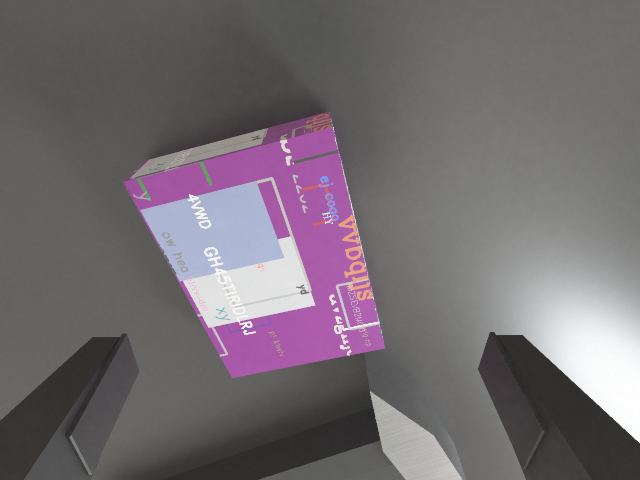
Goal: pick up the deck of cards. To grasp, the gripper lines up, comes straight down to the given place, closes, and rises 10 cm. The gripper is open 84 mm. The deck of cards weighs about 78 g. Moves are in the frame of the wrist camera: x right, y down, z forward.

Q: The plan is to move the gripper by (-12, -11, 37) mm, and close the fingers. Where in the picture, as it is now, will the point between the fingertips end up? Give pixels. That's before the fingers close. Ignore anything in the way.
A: (277, 286)

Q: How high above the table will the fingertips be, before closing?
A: 20 mm

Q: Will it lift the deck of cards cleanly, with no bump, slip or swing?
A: No.

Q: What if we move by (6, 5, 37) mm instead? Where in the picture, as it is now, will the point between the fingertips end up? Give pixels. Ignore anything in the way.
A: (332, 334)

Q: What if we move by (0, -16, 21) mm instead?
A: (312, 276)

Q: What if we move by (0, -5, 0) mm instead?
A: (310, 329)

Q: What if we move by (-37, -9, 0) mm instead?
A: (157, 315)

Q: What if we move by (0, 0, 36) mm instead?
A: (312, 321)

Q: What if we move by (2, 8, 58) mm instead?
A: (320, 330)
